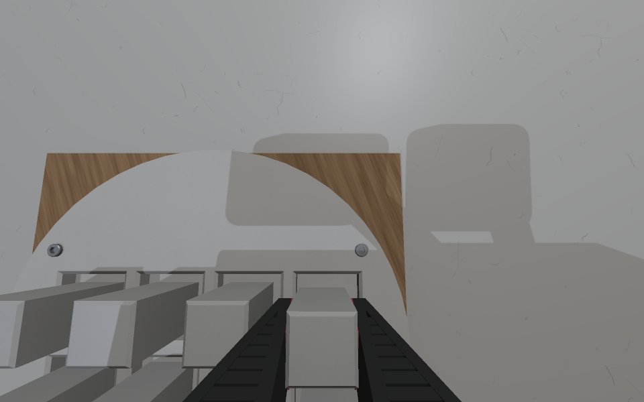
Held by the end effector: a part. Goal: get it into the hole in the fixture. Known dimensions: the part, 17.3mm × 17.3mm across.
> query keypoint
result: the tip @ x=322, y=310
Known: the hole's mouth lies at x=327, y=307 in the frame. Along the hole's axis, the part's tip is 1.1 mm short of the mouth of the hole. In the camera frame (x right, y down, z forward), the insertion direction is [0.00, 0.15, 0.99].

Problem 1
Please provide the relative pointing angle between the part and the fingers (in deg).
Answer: 21.3 deg
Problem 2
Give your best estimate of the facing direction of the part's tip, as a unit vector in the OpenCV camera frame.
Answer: [0.00, 0.15, 0.99]
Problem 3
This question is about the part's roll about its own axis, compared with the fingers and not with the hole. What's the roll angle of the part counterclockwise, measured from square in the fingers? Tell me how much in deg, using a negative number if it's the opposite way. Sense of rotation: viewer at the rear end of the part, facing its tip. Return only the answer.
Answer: 0.0
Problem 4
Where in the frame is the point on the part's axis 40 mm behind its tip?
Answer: x=321, y=346
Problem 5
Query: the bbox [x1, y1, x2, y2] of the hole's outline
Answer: [294, 274, 360, 341]
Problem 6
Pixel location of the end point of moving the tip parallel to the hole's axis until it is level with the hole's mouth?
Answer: x=322, y=309
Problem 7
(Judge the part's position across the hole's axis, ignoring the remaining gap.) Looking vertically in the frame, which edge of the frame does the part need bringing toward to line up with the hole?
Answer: The top edge
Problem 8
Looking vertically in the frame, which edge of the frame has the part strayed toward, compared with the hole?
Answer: The bottom edge
